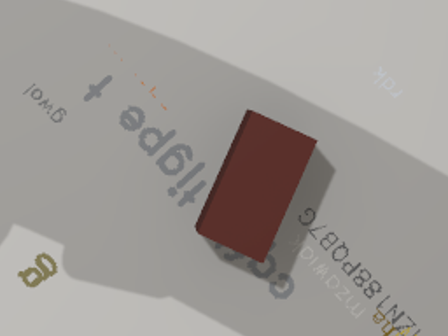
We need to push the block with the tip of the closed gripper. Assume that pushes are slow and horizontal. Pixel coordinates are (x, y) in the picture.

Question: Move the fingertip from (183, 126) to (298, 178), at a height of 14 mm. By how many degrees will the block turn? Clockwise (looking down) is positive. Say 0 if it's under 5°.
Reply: 47
